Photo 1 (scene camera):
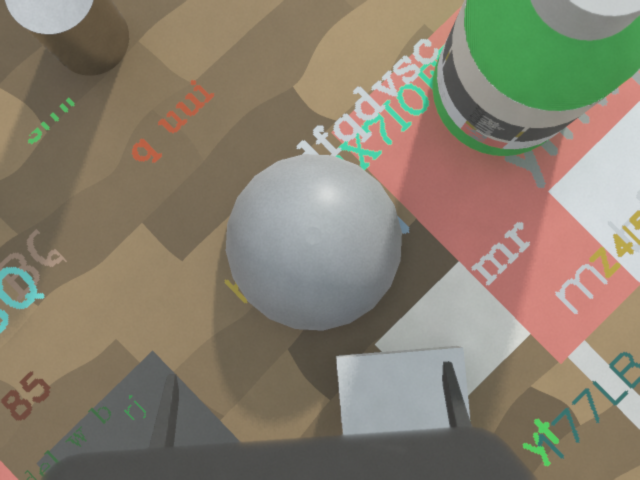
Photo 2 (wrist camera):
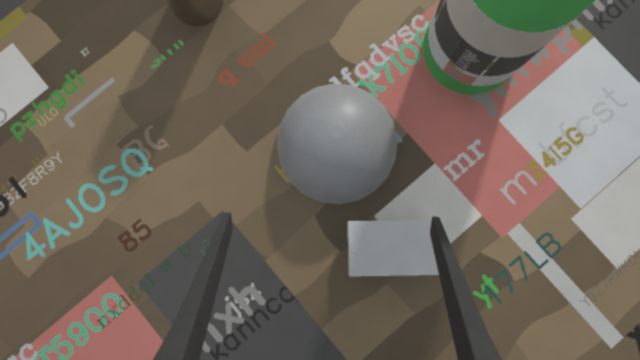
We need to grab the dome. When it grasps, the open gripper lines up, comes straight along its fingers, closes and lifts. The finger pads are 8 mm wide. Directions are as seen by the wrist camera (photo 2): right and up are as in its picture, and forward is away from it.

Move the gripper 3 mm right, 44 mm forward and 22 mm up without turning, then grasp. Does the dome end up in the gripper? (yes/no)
no

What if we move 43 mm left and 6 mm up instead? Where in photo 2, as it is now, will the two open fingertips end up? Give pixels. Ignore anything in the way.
[112, 203] and [309, 207]

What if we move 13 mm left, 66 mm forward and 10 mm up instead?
[229, 189] and [374, 192]

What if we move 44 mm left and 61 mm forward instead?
[162, 209] and [310, 212]

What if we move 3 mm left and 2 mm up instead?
[222, 215] and [421, 219]

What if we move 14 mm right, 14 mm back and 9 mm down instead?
[265, 251] and [481, 255]
